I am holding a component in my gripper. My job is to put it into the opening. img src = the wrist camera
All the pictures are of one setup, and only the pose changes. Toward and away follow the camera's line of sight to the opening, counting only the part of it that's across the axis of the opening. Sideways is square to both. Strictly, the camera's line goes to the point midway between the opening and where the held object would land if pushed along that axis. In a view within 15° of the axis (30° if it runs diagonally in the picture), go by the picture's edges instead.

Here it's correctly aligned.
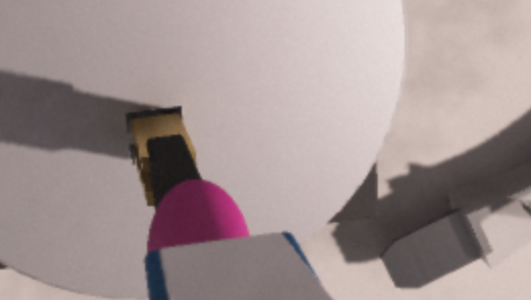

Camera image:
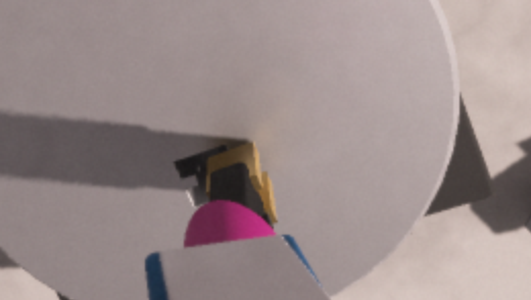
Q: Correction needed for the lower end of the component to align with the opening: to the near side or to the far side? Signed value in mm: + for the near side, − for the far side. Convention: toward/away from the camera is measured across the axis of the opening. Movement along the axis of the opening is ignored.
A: -2

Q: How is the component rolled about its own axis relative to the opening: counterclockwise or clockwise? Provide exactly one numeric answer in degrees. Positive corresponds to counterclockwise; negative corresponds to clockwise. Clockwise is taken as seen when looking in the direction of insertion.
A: 1.1

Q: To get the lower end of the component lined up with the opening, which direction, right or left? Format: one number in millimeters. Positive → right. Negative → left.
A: -6

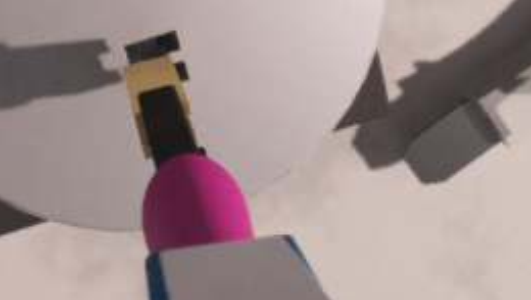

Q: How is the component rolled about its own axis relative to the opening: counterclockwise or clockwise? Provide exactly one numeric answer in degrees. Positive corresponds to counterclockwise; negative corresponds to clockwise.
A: -2.1

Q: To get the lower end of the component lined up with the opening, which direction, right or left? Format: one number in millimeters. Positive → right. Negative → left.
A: 2

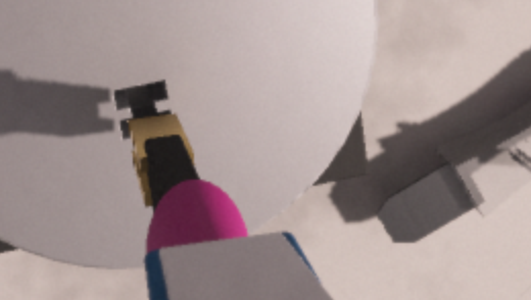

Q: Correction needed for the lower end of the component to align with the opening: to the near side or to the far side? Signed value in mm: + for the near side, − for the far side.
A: 2

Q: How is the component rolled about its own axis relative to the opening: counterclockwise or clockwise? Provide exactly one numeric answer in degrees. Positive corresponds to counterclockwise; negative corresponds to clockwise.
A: -4.4

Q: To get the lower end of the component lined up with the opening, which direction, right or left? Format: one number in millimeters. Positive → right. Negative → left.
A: 0

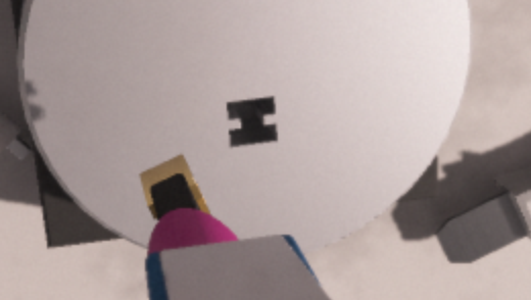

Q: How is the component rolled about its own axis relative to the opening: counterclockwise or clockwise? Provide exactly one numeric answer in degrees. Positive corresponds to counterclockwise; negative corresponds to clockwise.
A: 18.3

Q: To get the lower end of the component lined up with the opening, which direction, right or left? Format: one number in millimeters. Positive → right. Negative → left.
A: 19

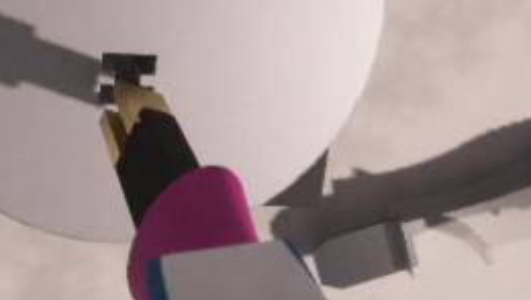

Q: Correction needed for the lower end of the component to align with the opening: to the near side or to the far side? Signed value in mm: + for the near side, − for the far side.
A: 3

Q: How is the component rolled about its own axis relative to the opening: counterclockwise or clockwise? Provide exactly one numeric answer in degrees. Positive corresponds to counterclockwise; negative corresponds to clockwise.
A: -17.7

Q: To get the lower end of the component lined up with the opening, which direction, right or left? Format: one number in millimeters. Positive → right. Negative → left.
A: 1

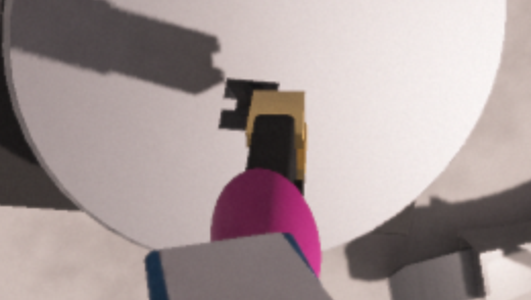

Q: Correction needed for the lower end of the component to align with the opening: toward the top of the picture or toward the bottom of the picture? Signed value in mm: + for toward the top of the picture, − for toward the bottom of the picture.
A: -3

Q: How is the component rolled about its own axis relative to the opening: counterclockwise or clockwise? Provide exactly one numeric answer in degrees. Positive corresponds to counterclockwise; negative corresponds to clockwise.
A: 13.7

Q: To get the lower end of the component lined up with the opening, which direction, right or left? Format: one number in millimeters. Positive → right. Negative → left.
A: -3

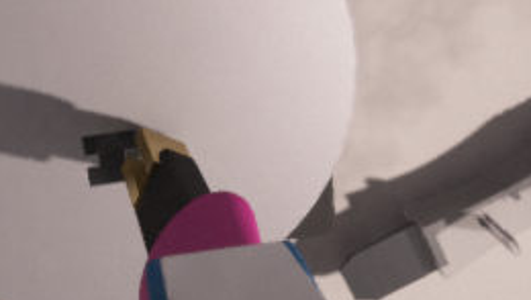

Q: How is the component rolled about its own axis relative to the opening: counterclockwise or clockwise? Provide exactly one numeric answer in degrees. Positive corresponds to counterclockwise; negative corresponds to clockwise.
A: -30.1

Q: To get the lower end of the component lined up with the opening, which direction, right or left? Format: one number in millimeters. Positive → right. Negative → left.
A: -7
